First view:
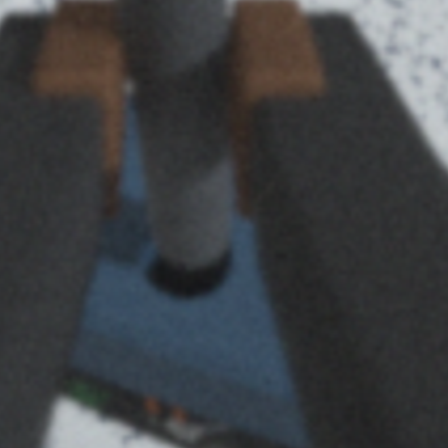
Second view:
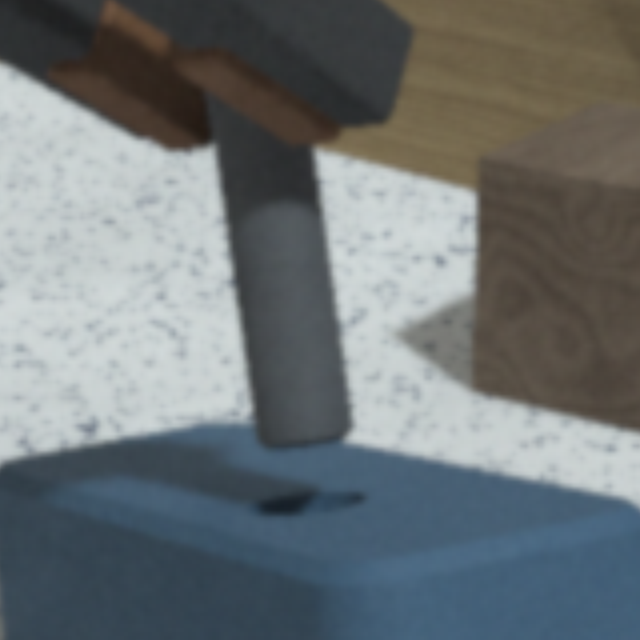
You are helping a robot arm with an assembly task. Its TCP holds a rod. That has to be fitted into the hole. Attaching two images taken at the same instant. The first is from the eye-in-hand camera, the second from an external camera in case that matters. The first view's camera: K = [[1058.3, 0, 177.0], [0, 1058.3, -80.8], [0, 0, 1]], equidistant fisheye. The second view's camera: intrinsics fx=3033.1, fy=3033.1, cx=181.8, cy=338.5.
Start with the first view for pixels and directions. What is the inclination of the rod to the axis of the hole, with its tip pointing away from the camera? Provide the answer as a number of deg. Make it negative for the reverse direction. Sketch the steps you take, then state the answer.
Tip at (191, 234)
30 mm back along its center line: (178, 84)
If it were straight, that would be at (195, 85)
The difference has a component of 1.2 px away from the camera
At about 9.9 px/mm, that's 1.2 / 9.9 = 0.1 mm
Its tail end leans asin(0.1 / 30) = 0° that way
Answer: 0
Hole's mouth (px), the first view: (186, 257)
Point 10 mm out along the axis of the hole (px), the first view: (187, 219)
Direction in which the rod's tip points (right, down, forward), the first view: [0.05, 0.67, 0.74]
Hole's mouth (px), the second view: (306, 503)
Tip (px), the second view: (306, 441)
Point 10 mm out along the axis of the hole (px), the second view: (293, 389)
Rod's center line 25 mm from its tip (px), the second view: (264, 152)
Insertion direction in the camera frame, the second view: [0.12, 0.99, 0.12]
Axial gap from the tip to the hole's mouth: 5.3 mm
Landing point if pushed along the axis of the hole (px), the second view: (313, 503)
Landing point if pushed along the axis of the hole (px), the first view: (191, 254)
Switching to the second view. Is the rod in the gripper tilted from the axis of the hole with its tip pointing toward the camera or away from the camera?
Toward
